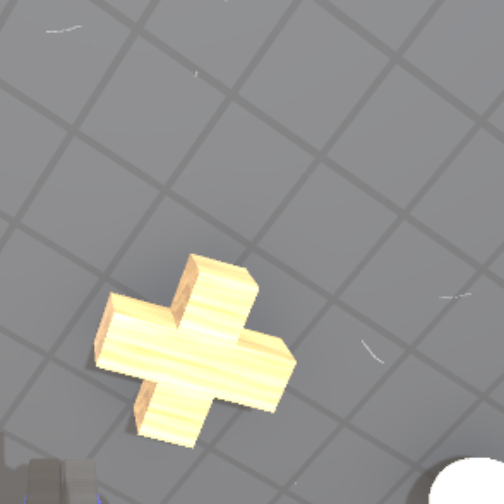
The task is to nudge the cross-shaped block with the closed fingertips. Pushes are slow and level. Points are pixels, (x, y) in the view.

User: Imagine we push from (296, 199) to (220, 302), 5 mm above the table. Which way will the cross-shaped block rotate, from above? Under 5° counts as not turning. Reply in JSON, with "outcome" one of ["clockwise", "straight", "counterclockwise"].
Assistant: {"outcome": "straight"}

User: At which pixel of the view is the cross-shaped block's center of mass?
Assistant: (191, 352)
